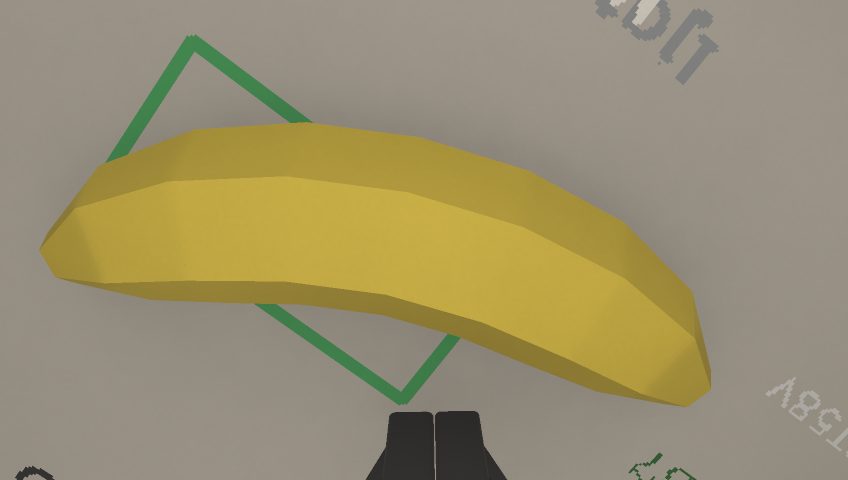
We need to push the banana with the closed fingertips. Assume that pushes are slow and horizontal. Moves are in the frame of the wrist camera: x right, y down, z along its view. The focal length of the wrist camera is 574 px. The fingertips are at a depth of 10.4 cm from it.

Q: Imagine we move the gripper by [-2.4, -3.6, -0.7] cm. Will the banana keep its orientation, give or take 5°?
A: No

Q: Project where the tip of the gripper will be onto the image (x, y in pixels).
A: [293, 241]

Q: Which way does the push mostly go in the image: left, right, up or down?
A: up

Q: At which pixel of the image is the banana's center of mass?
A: [395, 253]

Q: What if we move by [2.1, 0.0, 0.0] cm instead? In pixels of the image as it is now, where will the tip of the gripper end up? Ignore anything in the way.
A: [552, 442]
